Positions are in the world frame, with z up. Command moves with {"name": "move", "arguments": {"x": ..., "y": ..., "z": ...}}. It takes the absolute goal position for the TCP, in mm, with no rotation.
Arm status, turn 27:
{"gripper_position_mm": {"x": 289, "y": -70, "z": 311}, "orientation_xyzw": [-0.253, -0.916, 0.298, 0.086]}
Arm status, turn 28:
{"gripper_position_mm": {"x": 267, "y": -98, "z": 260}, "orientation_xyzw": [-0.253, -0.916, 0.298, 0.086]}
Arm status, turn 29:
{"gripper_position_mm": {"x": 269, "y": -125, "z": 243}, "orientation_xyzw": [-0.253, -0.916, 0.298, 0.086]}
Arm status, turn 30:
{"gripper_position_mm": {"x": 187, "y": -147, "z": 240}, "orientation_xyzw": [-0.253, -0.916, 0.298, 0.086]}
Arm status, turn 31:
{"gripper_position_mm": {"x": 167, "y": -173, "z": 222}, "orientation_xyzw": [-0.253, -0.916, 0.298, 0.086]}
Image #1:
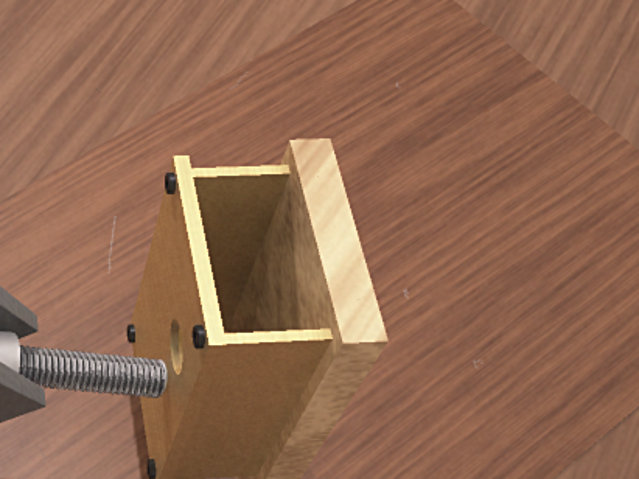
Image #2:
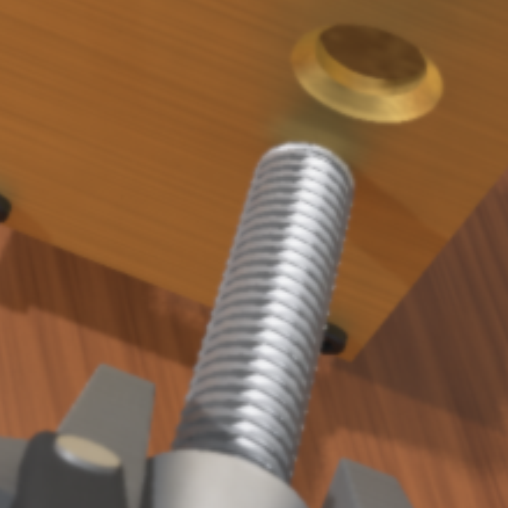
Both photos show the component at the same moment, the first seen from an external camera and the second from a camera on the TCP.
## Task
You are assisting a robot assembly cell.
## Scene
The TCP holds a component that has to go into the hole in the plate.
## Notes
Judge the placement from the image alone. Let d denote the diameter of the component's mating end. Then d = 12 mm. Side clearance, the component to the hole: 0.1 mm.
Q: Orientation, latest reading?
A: [-0.253, -0.916, 0.298, 0.086]
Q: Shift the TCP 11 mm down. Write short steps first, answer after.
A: Now at {"x": 167, "y": -173, "z": 222}
Move by {"x": 0, "y": 0, "z": -11}
x: 167 + 0 = 167
y: -173 + 0 = -173
z: 222 - 11 = 211
Answer: {"name": "move", "arguments": {"x": 167, "y": -173, "z": 211}}
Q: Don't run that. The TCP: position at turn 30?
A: {"x": 187, "y": -147, "z": 240}
